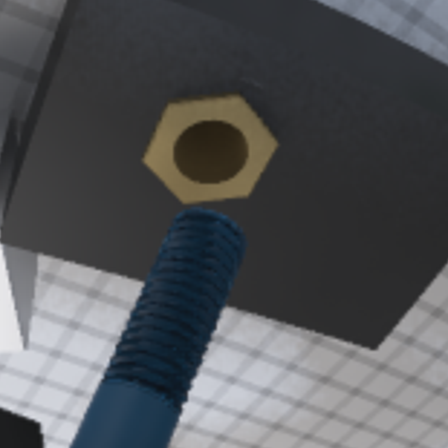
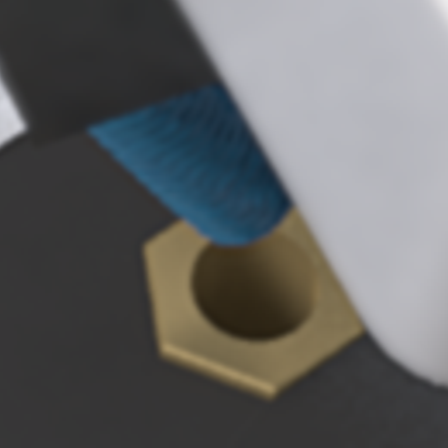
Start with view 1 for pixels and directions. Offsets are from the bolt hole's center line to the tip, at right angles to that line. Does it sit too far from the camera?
Yes.
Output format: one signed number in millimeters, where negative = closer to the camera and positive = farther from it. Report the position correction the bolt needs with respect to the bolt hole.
-1.3
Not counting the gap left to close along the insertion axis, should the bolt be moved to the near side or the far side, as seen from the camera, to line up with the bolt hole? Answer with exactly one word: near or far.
near
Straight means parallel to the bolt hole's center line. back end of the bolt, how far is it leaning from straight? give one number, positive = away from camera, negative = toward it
+12.3°
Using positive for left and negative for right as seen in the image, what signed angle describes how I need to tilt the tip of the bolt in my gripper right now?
25.1°
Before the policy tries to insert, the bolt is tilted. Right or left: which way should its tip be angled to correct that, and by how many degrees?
Left, 25.1 degrees
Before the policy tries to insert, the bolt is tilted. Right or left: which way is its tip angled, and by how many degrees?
Right, 25.1 degrees
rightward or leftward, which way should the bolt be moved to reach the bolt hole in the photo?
rightward
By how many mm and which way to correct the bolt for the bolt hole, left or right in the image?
2.2 mm right
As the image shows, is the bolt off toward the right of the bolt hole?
No
